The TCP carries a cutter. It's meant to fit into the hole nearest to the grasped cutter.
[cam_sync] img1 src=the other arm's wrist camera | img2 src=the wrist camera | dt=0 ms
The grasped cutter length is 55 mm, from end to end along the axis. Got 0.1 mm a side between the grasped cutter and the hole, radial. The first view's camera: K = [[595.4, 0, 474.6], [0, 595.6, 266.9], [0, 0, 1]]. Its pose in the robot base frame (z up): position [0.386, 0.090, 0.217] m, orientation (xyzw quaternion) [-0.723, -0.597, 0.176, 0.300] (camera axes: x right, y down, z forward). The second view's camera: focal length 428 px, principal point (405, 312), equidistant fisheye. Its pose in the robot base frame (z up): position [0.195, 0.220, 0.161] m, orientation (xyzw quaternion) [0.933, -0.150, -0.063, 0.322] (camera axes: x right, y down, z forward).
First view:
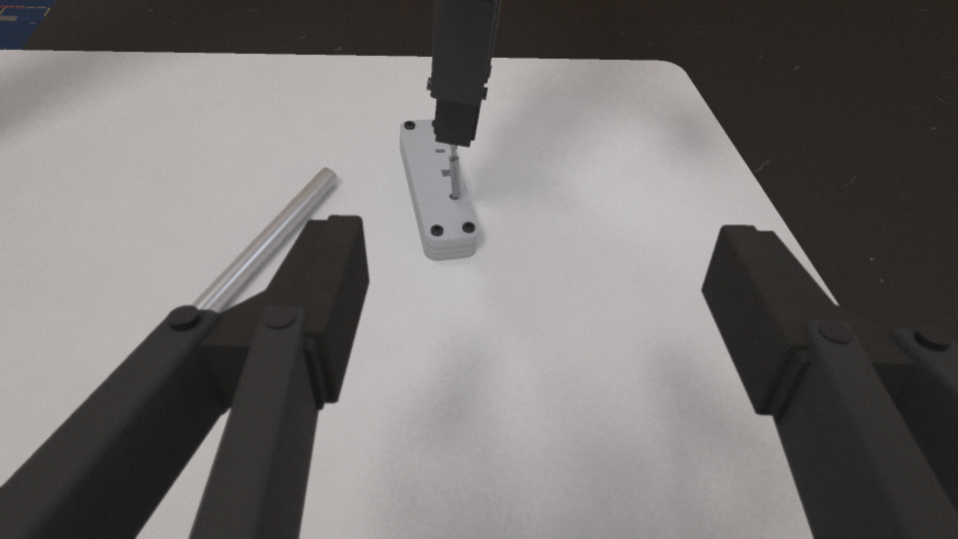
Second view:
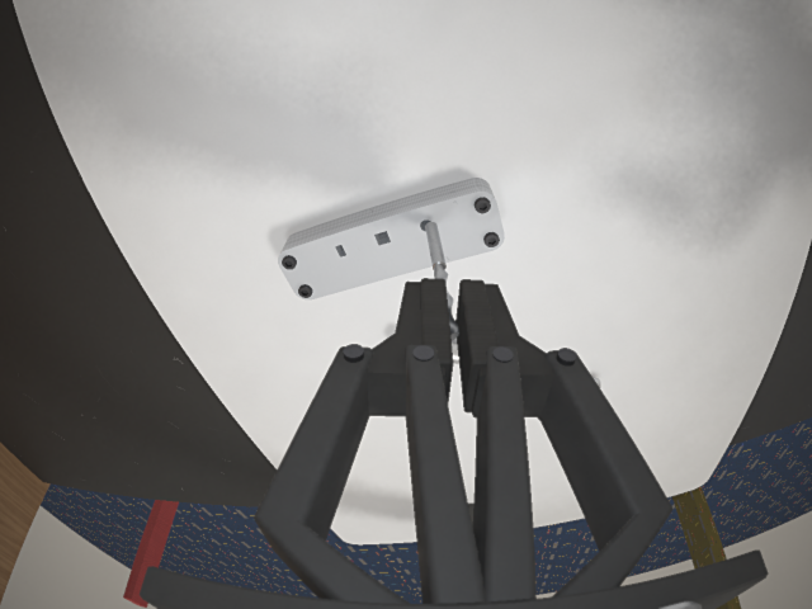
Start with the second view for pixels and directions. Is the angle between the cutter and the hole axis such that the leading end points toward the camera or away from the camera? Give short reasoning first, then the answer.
Leading end at (431, 226)
50 mm back along its center line: (450, 324)
If it were straight, that would be at (436, 308)
The difference has a component of 17.8 px away from the camera
At about 2.79 px/mm, that's 17.8 / 2.79 = 6.4 mm
Its rear end leans asin(6.4 / 50) = 7° that way, so its leading end points toward the camera
Answer: Toward

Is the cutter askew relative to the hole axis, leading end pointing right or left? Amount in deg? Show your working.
Leading end at (431, 226)
50 mm back along its center line: (450, 324)
If it were straight, that would be at (436, 308)
The difference has a component of 14.3 px right
At about 3.58 px/mm, that's 14.3 / 3.58 = 4.0 mm
Its rear end leans asin(4.0 / 50) = 5° that way, so its leading end points left
Answer: Left, 5 deg
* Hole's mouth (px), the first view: (453, 196)
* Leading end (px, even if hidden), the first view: (456, 194)
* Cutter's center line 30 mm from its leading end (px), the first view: (453, 148)
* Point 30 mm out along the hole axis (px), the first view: (458, 148)
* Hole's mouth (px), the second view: (426, 225)
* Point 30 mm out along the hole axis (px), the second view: (428, 267)
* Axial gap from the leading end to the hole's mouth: 3.1 mm
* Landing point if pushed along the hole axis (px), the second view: (430, 222)
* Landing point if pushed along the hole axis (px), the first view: (456, 199)
